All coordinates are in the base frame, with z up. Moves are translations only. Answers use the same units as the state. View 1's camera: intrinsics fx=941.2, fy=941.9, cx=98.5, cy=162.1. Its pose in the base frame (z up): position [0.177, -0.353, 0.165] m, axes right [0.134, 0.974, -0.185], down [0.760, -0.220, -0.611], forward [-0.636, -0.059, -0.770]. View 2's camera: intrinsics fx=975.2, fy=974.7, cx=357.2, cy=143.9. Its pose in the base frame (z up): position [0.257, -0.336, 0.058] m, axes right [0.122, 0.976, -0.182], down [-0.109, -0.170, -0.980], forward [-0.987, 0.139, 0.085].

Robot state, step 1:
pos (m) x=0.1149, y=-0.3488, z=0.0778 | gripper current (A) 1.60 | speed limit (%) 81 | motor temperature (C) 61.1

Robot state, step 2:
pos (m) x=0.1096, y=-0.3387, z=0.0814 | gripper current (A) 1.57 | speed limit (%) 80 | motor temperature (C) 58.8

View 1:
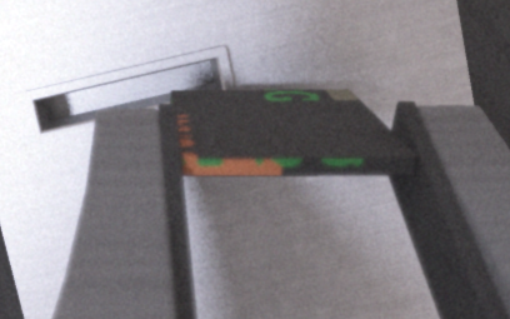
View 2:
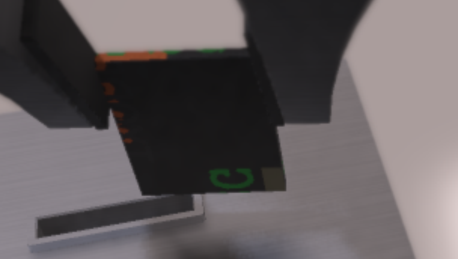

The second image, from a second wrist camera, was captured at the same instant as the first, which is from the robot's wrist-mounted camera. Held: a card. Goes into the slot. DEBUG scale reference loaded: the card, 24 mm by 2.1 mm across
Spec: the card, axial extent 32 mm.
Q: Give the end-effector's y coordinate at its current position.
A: -0.3387
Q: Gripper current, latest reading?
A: 1.57 A
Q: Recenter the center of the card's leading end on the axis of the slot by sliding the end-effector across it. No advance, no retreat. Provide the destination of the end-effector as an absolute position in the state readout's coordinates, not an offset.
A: x=0.1072, y=-0.3559, z=0.0841
